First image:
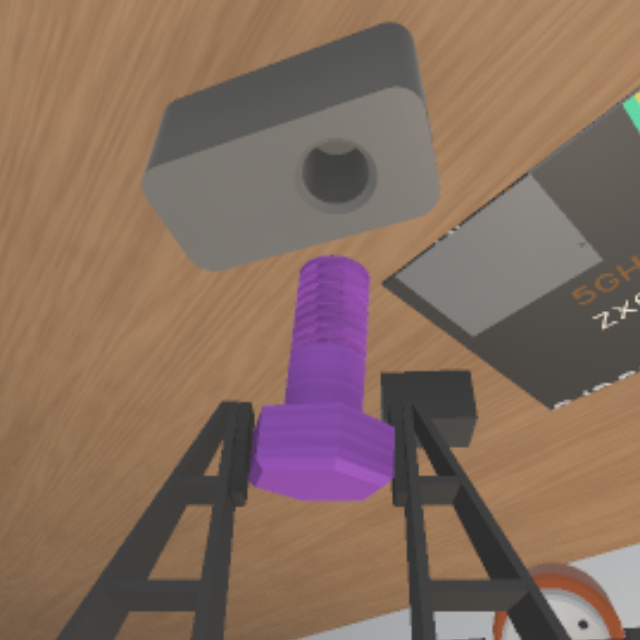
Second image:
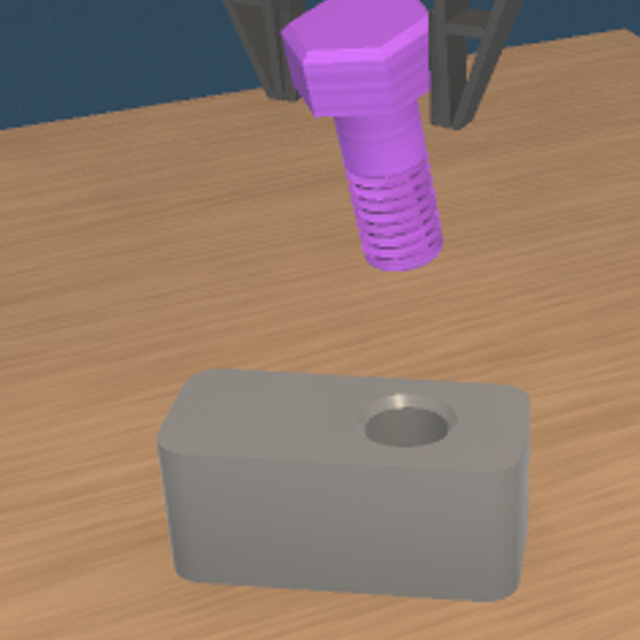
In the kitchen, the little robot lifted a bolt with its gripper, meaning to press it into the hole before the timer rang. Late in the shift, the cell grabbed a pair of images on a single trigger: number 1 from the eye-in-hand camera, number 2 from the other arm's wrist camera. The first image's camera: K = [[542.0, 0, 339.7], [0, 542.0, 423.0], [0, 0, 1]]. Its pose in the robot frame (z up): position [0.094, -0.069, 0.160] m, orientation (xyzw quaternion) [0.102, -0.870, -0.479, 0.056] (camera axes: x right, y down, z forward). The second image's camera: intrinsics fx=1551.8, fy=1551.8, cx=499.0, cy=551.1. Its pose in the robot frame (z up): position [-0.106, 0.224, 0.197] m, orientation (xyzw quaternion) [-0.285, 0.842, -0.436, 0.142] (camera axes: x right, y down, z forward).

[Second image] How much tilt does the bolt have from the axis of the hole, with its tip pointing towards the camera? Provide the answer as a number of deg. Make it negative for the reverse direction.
-7.9
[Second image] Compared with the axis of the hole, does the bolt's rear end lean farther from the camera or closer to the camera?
Closer
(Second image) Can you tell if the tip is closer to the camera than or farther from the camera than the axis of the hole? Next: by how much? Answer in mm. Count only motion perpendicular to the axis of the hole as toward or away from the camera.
1.2 mm farther
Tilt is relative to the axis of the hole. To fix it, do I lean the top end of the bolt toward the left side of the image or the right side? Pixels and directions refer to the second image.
Right side
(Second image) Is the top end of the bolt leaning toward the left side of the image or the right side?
Left side
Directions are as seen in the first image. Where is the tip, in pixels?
(334, 276)
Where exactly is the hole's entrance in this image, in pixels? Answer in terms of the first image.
(335, 178)
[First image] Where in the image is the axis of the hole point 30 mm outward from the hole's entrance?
(335, 258)
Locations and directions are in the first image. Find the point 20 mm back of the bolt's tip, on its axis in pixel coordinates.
(327, 357)
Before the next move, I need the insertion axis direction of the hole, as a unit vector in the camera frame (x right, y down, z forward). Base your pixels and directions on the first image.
[0.00, -0.84, 0.53]
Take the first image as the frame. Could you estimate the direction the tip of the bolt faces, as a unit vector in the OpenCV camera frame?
[0.07, -0.93, 0.36]
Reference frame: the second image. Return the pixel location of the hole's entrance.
(406, 420)
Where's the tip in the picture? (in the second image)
(404, 250)
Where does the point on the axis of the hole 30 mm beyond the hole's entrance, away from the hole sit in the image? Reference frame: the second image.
(402, 288)
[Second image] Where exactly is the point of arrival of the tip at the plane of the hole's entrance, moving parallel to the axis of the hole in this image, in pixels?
(409, 417)
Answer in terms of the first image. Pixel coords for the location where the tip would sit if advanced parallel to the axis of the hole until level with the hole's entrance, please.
(335, 174)
